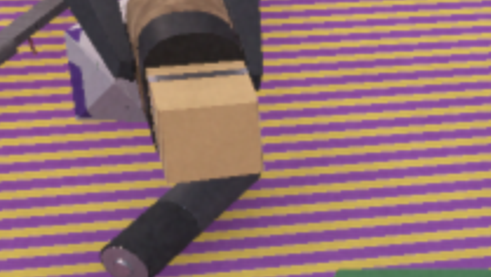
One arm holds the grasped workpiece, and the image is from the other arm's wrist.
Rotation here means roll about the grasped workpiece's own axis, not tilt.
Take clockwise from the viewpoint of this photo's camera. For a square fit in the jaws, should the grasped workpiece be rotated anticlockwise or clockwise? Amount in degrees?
13° clockwise
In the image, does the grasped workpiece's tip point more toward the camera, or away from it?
Toward
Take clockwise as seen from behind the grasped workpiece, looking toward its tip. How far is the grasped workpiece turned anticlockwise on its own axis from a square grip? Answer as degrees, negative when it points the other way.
-13
